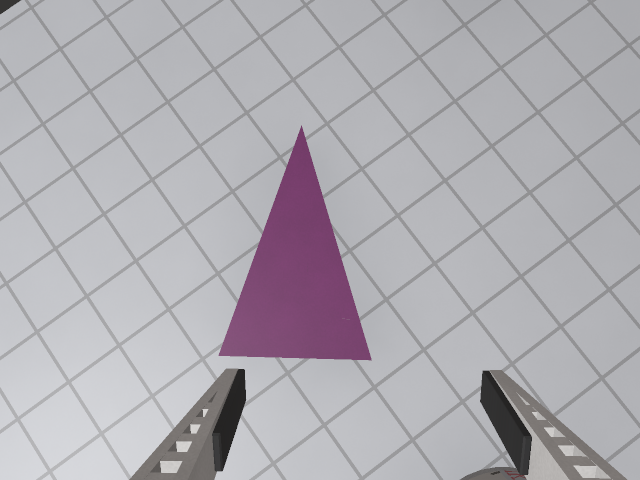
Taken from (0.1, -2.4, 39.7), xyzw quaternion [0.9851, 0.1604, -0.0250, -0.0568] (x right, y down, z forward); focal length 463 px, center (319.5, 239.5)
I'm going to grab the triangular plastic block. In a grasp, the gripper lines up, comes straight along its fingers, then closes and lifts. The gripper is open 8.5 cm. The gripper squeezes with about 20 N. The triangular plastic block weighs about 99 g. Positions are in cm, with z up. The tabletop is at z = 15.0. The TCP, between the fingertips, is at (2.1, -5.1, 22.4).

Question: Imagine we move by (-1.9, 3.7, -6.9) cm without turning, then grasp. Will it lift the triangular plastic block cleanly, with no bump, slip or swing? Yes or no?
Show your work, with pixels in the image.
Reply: Open fingertips: (260, 279) and (423, 279)
Their height above the table: 0.5 cm
Way in: a finger hits the triangular plastic block at (247, 308).
Answer: No
